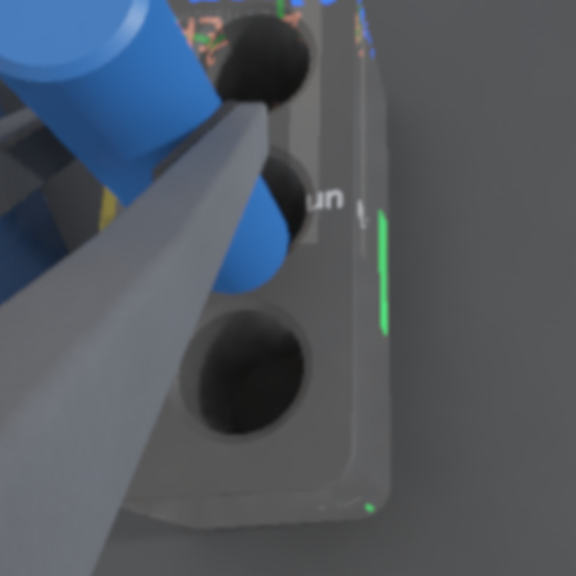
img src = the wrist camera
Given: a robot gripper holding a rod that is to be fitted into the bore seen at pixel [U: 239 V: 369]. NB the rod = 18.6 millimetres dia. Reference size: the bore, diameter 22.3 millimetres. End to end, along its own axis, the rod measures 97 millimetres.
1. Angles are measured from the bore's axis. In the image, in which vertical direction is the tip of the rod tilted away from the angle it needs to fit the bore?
Up

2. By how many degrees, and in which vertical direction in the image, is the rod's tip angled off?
3° up
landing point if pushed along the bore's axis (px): (244,255)
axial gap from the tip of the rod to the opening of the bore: 6.9 mm

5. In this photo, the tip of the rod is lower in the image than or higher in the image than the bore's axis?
higher

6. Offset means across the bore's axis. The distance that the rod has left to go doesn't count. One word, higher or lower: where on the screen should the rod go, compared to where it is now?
lower
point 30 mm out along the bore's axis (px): (195,329)
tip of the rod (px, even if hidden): (236,243)
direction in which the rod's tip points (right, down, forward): [-0.04, 0.36, 0.93]

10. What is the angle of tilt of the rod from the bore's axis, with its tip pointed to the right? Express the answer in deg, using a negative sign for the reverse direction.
-2
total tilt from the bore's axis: 4°
